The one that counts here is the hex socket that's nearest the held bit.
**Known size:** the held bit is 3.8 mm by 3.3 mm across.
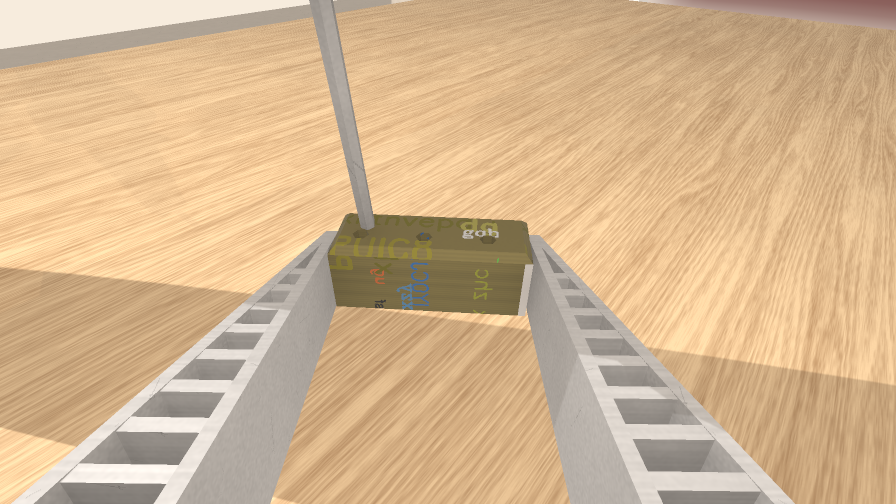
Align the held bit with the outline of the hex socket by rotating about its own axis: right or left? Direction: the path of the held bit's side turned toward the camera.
Right
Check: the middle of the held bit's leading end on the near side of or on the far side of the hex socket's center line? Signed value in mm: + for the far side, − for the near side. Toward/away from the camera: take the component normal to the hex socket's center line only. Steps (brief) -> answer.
Leading end at (367, 225), hex socket at (360, 234)
Gap along the axis ≈ 0.5 mm
Pushed straight in, it lands at (368, 227)
Its miss has a component of 6.1 px to the far side
Scale that way ≈ 2.23 px/mm
Offset = 6.1 / 2.23 = 2.7 mm
Final answer: 2.7
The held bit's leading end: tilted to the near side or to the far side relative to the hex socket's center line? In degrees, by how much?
Far side, 14°
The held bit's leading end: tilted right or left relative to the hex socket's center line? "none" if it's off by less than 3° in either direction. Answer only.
Right
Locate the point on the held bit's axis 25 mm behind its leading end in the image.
(350, 142)
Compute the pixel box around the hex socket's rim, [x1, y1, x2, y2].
[352, 229, 368, 238]
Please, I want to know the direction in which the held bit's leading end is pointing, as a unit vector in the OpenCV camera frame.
[0.00, 0.63, 0.77]
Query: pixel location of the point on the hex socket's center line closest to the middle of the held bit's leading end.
(360, 232)
